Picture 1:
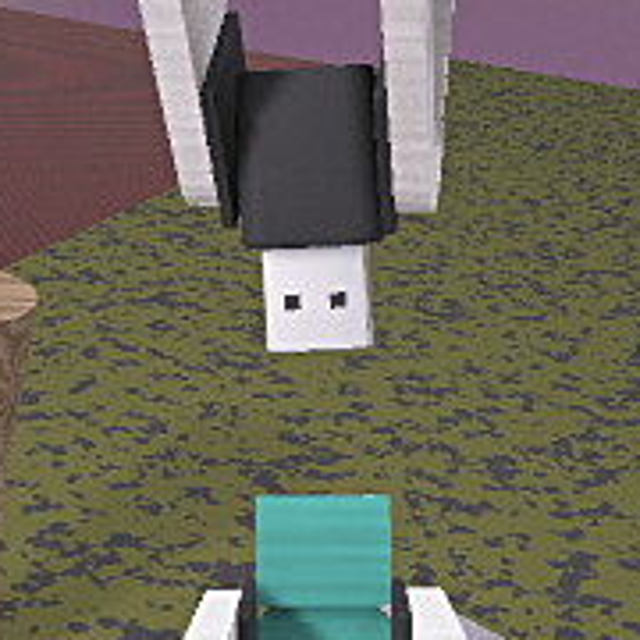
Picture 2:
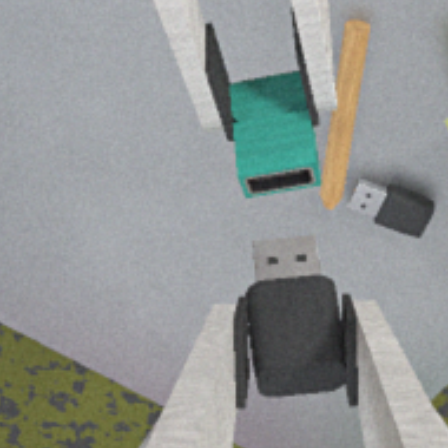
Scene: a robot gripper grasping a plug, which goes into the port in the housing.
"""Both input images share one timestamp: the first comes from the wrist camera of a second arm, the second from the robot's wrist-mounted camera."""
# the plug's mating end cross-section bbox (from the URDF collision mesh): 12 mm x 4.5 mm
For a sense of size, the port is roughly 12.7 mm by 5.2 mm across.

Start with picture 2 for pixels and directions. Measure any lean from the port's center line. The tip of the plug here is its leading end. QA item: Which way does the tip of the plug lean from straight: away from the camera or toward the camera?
The tip leans 12° away from the camera.

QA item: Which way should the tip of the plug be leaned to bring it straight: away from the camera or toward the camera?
The tip should be leaned 12° toward the camera.

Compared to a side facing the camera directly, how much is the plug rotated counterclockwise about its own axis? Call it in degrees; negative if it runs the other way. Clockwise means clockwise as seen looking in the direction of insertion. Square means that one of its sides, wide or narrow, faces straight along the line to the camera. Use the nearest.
-3

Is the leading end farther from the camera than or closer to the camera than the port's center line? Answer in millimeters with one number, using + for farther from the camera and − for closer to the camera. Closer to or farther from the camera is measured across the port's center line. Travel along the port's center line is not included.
-4.1

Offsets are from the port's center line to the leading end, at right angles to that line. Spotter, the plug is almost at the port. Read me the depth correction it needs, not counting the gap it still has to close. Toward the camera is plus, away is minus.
-4.1 mm

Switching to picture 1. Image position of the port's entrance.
[322, 496]

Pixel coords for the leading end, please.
[321, 348]

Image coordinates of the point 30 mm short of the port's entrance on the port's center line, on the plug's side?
[319, 245]

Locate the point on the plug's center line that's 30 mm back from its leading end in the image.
[306, 81]

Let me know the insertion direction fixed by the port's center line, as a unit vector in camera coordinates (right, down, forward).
[0.01, 1.00, 0.05]

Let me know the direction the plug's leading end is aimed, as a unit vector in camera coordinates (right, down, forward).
[0.06, 0.97, 0.25]

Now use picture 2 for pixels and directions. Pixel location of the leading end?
[284, 244]

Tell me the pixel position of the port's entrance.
[280, 180]

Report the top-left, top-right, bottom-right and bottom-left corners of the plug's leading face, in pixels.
[251, 239], [315, 233], [316, 249], [253, 255]

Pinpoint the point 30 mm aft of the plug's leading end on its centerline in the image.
[301, 374]

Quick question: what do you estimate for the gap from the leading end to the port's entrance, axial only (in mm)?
17.2 mm

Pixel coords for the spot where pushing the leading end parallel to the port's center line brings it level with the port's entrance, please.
[276, 169]

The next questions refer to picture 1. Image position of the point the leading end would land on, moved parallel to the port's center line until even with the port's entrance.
[322, 496]
